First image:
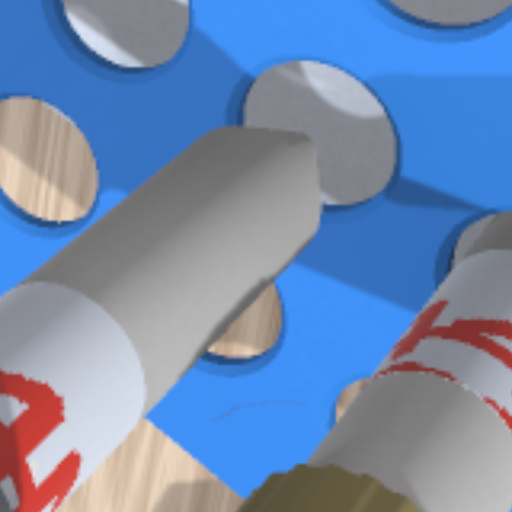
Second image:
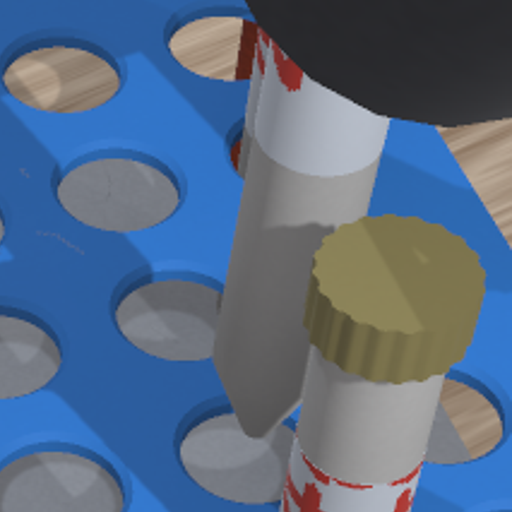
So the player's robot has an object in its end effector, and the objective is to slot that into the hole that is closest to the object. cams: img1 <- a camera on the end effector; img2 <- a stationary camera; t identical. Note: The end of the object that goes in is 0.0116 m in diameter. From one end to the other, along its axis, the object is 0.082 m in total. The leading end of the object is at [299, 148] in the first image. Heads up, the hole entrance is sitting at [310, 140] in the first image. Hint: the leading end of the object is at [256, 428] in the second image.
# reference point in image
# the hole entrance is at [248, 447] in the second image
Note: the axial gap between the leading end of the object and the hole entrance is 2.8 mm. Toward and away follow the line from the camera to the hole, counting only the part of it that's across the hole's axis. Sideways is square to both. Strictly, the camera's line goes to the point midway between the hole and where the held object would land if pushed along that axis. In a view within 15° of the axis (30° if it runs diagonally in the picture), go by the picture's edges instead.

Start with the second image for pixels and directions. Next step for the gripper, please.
It's lined up and straight, so guide it straight in.

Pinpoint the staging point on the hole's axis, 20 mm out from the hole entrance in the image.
[273, 313]

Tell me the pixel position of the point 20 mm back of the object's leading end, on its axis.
[285, 291]

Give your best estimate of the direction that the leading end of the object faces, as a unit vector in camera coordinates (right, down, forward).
[0.04, 0.64, 0.77]

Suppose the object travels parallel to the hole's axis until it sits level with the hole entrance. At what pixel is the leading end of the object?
[252, 446]

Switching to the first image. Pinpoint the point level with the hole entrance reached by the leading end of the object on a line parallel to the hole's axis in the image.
[311, 136]

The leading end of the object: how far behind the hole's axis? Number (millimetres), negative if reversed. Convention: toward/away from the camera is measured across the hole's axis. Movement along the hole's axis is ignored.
-0.4
